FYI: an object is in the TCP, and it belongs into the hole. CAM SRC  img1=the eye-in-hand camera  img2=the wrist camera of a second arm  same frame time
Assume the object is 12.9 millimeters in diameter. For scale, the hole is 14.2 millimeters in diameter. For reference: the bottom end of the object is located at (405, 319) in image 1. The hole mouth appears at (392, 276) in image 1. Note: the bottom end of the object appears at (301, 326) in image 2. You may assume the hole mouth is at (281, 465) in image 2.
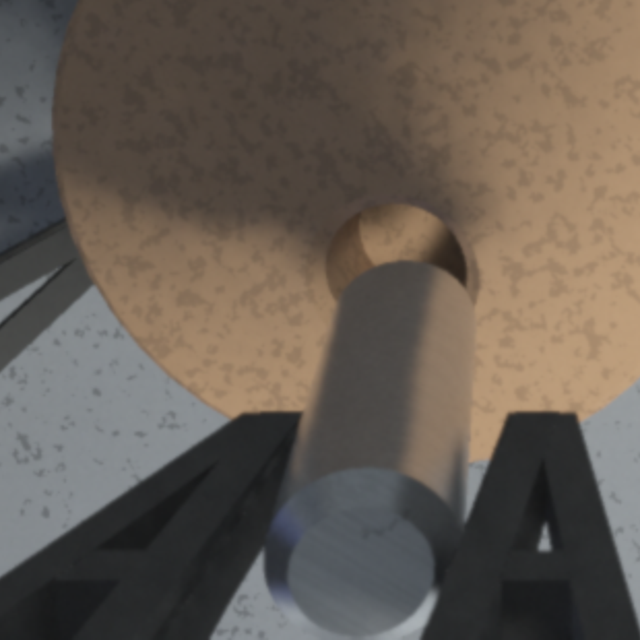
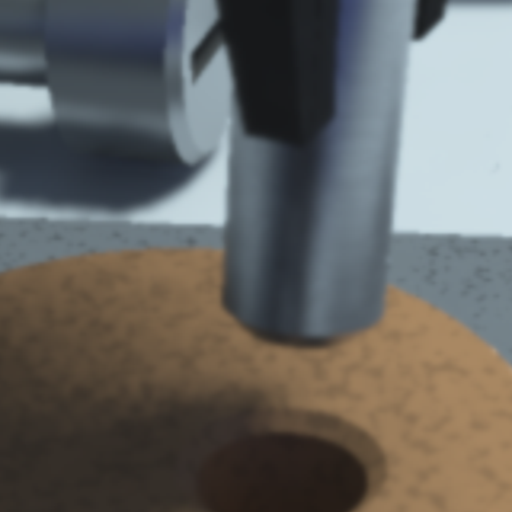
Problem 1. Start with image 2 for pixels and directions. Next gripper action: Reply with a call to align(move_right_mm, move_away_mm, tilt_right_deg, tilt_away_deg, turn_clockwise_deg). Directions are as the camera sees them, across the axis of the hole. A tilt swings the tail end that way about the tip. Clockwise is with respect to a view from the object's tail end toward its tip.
align(-1.6, -3.6, -4, -9, 0)
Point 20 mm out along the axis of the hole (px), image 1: (334, 363)
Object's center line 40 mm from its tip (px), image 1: (365, 552)
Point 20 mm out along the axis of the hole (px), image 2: (280, 246)
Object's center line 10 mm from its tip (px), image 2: (310, 204)
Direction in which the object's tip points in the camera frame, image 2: [-0.06, 0.89, 0.45]
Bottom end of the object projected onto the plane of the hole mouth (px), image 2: (300, 440)
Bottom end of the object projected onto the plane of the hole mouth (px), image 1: (432, 275)
